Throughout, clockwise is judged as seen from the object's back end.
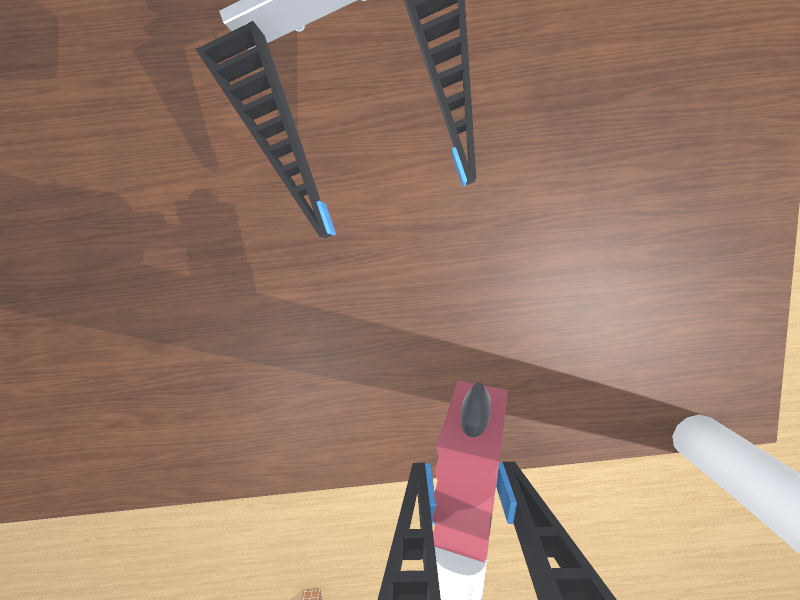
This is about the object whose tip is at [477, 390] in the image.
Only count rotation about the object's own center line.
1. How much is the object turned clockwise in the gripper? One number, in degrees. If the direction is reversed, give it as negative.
-20
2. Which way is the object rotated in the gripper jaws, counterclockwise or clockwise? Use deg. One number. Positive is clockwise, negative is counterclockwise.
-20
